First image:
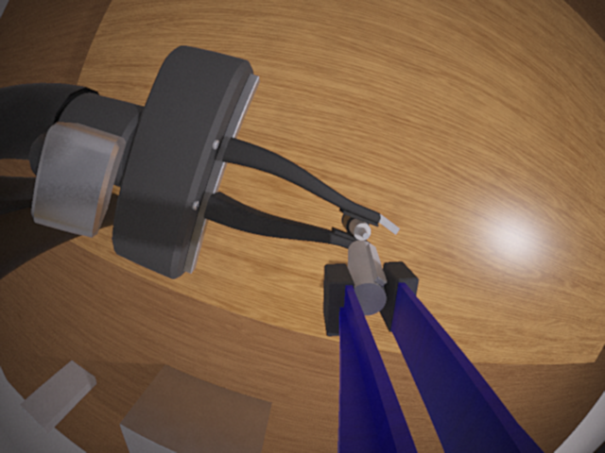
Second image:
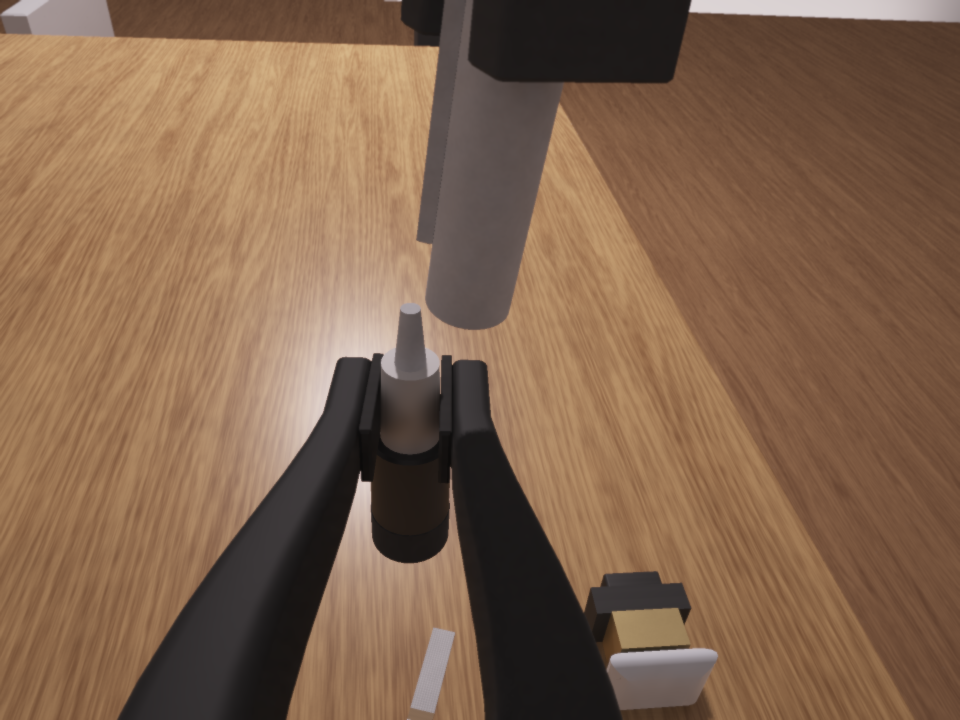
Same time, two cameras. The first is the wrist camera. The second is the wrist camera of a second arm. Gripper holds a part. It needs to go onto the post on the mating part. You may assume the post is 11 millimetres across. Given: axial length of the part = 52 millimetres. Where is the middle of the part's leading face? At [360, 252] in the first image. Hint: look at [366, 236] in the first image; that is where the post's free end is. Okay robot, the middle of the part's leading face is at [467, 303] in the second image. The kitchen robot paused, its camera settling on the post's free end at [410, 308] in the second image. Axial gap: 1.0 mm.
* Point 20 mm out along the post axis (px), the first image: [374, 245]
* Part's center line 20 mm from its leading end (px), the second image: [487, 194]

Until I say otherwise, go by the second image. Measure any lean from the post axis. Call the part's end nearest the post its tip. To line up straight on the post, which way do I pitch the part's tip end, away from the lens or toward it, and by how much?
Toward the lens, 5°

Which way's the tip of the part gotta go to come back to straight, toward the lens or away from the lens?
Toward

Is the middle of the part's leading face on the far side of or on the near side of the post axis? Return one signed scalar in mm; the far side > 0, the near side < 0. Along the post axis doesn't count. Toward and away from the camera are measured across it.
0.4
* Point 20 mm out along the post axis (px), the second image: [410, 192]
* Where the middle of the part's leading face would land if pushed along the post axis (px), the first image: [360, 251]
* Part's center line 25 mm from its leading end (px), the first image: [363, 270]

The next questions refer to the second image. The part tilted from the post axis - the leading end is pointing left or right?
Left
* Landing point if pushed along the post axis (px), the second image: [467, 308]

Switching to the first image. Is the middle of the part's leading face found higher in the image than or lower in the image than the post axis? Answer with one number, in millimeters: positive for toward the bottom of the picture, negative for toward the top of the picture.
8.7
